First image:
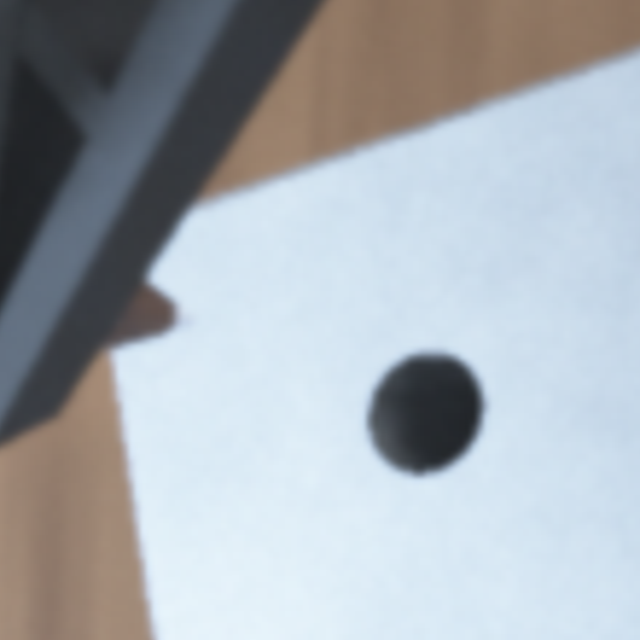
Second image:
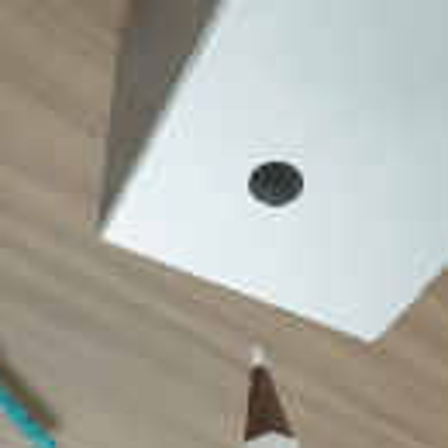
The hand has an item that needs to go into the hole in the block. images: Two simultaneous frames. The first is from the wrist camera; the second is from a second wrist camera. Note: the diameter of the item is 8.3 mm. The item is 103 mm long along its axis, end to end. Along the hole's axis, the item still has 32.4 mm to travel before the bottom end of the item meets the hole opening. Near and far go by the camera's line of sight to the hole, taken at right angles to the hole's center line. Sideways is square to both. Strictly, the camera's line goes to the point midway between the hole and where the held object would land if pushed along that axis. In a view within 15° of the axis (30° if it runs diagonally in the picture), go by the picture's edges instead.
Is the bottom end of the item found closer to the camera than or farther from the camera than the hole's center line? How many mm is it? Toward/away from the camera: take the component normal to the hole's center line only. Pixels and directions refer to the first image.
2.8 mm farther
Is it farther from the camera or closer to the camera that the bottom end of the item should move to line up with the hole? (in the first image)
closer
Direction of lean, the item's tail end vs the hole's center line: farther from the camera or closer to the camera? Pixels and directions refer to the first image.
closer
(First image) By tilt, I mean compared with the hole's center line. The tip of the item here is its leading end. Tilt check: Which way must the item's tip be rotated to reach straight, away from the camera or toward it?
The tip must be rotated 5° toward the camera.
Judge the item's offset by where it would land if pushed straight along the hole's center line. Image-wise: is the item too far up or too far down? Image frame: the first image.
Too far up
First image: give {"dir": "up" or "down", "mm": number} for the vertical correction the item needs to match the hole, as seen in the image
{"dir": "down", "mm": 1.2}
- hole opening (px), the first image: x=425, y=413
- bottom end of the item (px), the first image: x=189, y=321
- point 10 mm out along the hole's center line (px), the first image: x=368, y=396
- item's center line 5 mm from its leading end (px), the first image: x=156, y=315
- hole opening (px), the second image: x=275, y=184
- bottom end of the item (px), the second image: x=256, y=345
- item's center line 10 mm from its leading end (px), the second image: x=263, y=402
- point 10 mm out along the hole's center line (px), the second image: x=276, y=230
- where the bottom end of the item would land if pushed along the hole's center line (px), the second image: x=256, y=186
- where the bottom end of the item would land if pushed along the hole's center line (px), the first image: x=397, y=386
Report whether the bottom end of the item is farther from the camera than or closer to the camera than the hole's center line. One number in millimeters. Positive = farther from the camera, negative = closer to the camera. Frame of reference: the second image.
0.4
